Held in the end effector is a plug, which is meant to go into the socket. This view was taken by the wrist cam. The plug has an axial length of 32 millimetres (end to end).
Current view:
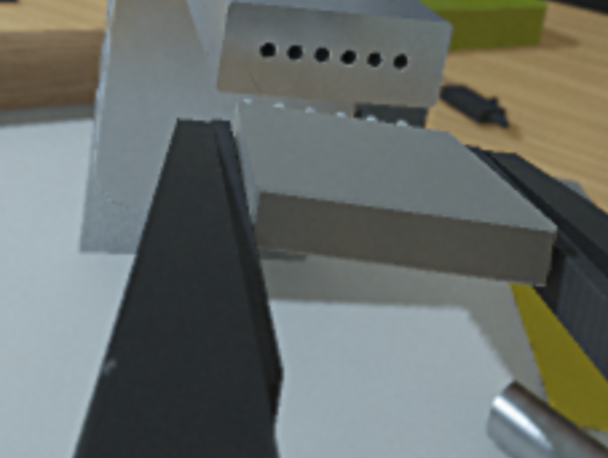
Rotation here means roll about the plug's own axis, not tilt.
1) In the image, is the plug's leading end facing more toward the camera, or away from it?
Away
